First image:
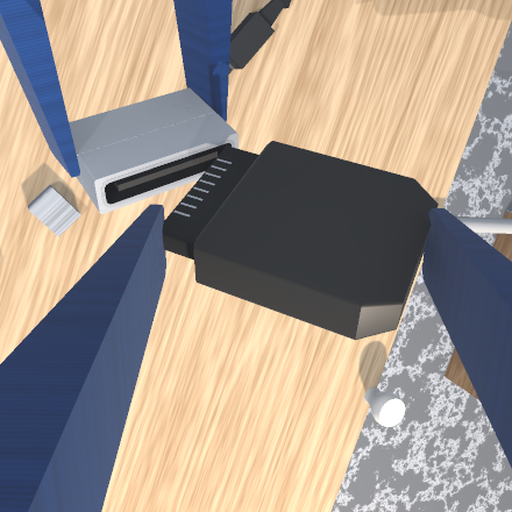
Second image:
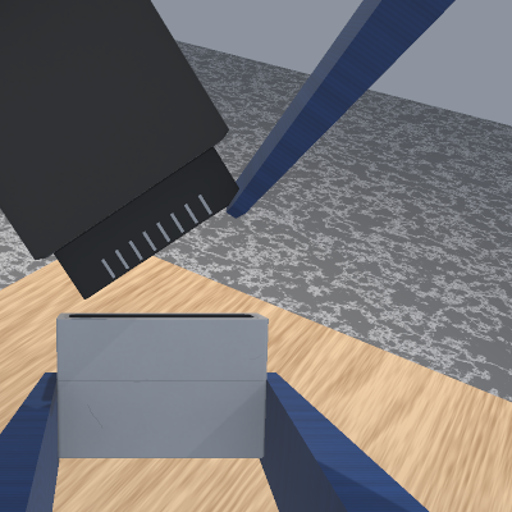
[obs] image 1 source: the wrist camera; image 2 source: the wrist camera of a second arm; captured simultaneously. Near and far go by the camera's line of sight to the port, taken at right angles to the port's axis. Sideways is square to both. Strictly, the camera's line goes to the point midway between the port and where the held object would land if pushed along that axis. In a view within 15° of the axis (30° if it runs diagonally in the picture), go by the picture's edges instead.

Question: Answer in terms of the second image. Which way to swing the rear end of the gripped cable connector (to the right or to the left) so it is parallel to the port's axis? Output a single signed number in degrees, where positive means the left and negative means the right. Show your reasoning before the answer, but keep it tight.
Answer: Tip at [162, 248]
30 mm back along its center line: [61, 91]
If it were straight, that would be at [164, 59]
The difference has a component of 102.0 px to the left
At about 6.21 px/mm, that's 102.0 / 6.21 = 16.4 mm
Its rear end leans asin(16.4 / 30) = 33° that way, so its tip points to the right
=> -33

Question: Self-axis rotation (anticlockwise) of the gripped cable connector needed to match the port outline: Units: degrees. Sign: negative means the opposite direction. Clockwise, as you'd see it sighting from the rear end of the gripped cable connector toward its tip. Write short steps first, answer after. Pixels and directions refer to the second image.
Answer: Across its tip, its midline runs from [84, 299] to [241, 195]
Matched to the port, that would run from [84, 299] to [242, 195]
So it's rolled about 1° anticlockwise
=> -1

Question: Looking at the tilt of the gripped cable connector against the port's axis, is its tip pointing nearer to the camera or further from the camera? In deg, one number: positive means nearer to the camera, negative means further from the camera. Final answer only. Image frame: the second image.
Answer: -3

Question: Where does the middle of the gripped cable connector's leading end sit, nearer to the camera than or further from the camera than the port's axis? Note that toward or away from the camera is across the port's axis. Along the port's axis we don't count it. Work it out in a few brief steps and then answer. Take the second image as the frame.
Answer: The second image: tip at [162, 248], port at [160, 315]
The first image: tip at [195, 193], port at [171, 172]
Let g be the gap along the axis, d the offset away from the second image's camera, and s the offset to the right in the second image
s ≈ 0.2 mm
In the second image it looks 11.3 mm out along the axis: 0.99 g + 0.11 d = 11.3
In the first image it looks 6.6 mm out along the axis: 0.69 g + 0.62 d - 0.38 s = 6.6
Solving: g = 11.7 mm, d = -2.2 mm
=> Nearer

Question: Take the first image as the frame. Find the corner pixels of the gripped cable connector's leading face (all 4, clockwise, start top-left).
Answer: [227, 143], [228, 162], [158, 250], [155, 230]

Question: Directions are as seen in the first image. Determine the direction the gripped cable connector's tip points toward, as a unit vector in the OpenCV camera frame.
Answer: [-0.91, -0.28, 0.32]

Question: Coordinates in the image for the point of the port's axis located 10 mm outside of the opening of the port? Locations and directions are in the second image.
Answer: [161, 257]

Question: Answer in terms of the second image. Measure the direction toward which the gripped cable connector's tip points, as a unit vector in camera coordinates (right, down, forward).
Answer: [0.55, 0.82, 0.13]

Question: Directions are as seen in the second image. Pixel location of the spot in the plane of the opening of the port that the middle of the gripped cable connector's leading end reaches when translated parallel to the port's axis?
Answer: [161, 317]

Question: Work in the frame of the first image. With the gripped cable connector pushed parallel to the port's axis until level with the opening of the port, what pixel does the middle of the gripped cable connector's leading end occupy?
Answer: [170, 164]
